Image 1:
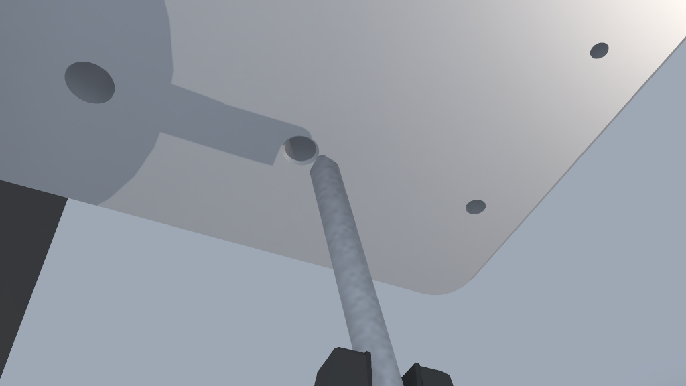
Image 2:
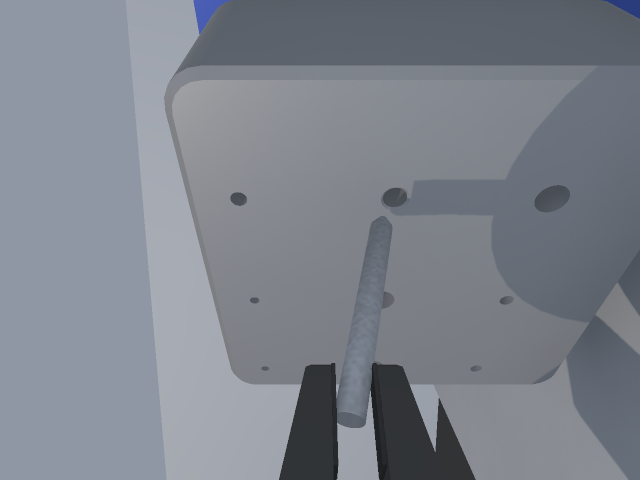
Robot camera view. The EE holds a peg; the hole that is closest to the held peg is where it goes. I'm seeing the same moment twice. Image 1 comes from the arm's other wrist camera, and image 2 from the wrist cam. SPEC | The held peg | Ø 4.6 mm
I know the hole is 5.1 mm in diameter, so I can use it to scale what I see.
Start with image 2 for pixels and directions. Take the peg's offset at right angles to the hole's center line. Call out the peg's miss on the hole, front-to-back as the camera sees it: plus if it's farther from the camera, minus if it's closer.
+1.7 mm

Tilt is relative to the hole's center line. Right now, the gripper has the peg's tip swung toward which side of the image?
Right

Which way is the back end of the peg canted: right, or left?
It's canted left.
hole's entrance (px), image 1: (300, 150)
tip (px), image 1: (321, 159)
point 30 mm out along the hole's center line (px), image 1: (288, 298)
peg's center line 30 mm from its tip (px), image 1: (365, 322)
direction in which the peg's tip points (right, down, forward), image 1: [-0.20, -0.70, 0.68]
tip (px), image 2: (382, 219)
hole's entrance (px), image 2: (395, 199)
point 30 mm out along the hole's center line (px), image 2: (419, 311)
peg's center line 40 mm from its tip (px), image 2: (353, 395)
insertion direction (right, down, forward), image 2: [0.00, -0.67, 0.74]
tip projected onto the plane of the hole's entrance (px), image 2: (381, 208)
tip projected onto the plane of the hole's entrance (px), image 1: (321, 144)
